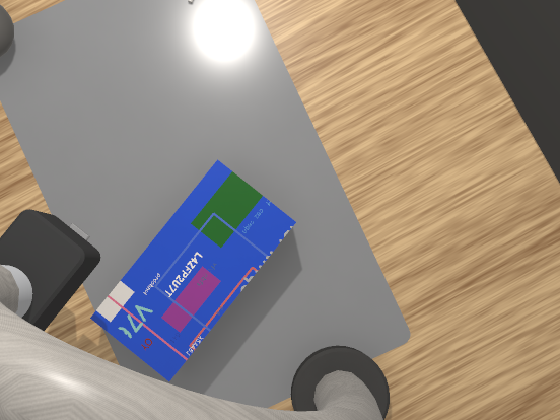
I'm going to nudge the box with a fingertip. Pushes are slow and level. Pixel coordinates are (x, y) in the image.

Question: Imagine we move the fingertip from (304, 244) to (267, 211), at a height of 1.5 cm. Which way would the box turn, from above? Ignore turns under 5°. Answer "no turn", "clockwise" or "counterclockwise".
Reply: counterclockwise
